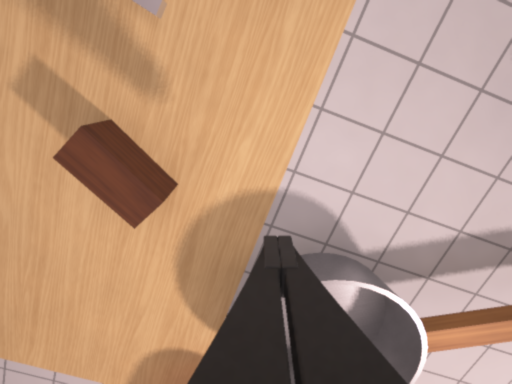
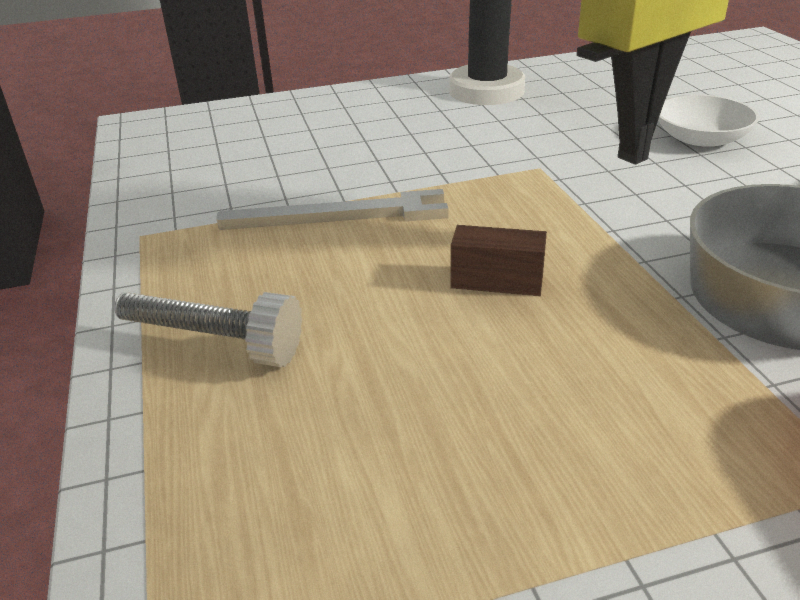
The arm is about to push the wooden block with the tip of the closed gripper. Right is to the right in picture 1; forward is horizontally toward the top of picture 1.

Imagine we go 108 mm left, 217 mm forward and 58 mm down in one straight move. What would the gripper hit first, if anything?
Nothing
